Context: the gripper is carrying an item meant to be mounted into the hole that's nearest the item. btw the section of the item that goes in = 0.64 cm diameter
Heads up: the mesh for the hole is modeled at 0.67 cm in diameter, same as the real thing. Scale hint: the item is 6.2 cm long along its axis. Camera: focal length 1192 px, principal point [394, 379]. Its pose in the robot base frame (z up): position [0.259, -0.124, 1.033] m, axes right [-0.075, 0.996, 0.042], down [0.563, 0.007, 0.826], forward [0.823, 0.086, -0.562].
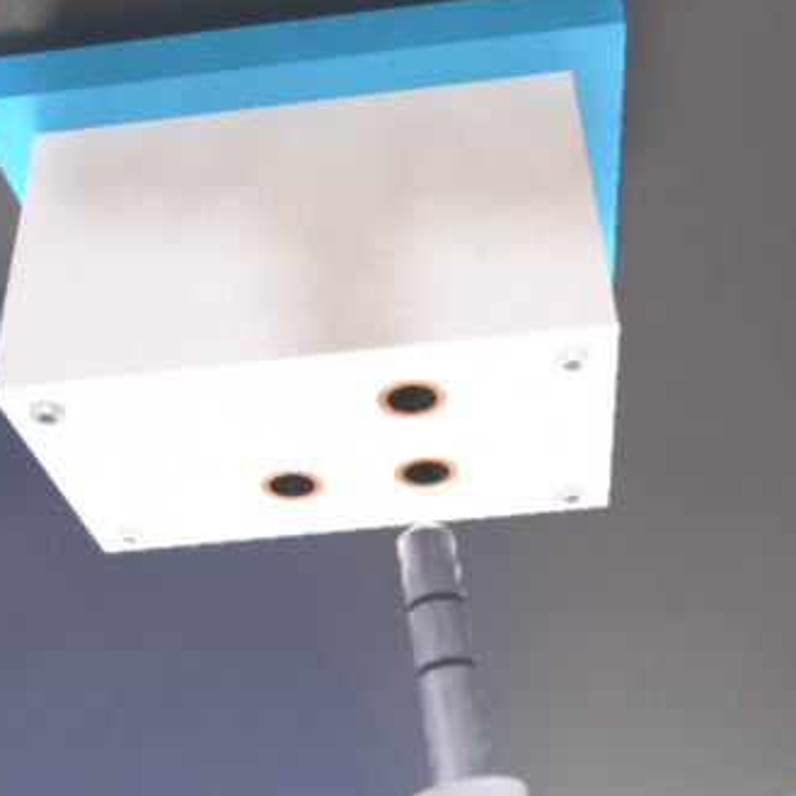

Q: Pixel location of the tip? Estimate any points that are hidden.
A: [424, 531]
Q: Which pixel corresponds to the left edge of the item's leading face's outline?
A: [405, 534]
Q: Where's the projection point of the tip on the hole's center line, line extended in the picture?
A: [421, 549]
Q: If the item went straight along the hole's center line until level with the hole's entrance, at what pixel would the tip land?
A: [414, 378]
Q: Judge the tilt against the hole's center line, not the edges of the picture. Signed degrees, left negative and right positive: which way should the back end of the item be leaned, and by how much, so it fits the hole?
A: -5°
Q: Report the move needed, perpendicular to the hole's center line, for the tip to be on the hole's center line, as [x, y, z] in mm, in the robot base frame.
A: [4.7, 0.1, 0.0]
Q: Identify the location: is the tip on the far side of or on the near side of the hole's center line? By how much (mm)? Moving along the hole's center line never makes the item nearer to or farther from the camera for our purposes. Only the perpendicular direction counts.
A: 4.6 mm to the near side
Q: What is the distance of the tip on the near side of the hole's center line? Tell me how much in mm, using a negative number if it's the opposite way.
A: +4.6
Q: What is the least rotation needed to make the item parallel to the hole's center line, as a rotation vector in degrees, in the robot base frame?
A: [5, 1, 0]
